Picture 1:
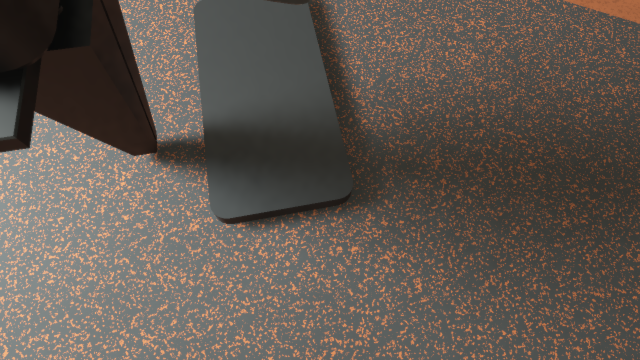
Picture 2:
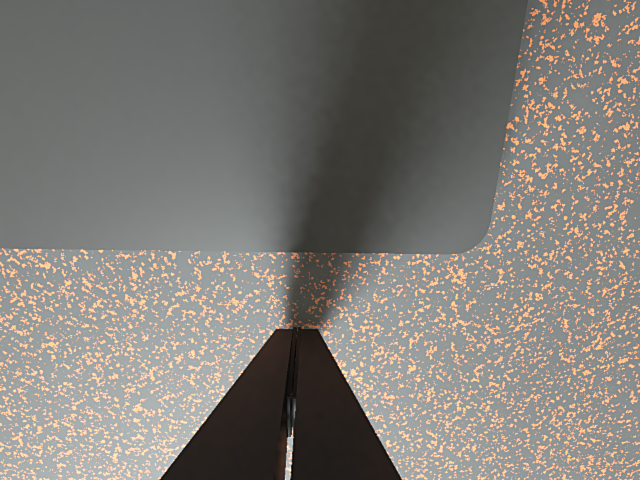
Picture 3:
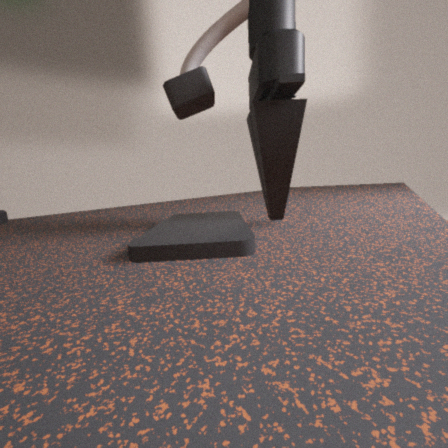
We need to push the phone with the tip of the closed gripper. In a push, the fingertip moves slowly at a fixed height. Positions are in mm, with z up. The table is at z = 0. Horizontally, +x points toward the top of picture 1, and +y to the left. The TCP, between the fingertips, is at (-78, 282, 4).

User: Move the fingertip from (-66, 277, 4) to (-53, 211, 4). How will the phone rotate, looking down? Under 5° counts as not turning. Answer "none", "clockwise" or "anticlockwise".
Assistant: anticlockwise
